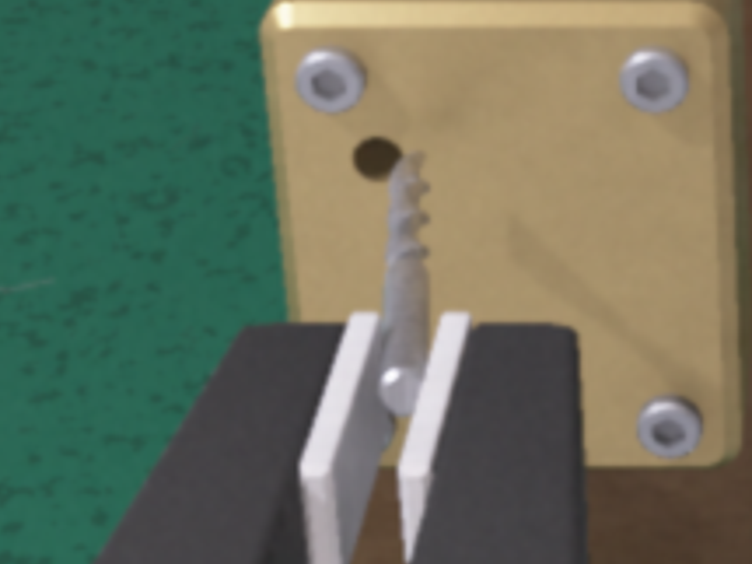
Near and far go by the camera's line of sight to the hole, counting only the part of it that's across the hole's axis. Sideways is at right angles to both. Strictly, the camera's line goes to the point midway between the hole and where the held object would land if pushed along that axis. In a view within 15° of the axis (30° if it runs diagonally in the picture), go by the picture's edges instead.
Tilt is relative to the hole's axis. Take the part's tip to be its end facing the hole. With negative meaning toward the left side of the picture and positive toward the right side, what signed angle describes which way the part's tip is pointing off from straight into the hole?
-4.6°
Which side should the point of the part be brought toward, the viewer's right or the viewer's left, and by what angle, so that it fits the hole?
The viewer's right, 4.6°
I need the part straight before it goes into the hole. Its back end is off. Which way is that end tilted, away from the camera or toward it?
Toward the camera.
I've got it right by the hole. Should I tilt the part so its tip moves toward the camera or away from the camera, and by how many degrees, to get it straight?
Tip toward the camera, 16.0°
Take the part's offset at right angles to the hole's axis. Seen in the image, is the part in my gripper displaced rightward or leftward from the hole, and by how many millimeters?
Rightward, 2.4 mm
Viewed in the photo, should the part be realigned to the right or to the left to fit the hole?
Left
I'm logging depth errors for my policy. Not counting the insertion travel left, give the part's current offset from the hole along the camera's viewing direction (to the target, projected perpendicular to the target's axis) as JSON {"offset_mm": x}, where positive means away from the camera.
{"offset_mm": -2.4}
